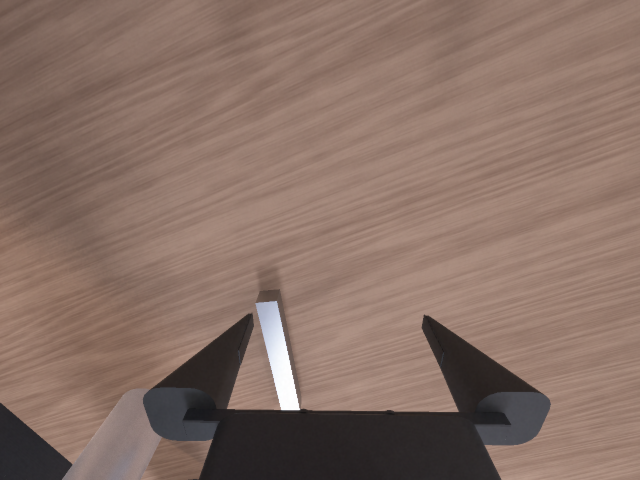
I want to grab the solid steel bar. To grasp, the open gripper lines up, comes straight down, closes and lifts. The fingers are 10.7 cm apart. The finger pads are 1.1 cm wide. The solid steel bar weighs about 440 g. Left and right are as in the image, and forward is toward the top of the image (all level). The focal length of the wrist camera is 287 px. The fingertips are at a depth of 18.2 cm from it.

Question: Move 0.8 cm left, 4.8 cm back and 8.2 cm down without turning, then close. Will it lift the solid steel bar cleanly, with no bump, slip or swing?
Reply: No.

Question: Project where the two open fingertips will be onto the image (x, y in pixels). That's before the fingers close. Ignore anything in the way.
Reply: (269, 304) and (380, 305)

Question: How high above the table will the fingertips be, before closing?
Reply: 0.3 cm
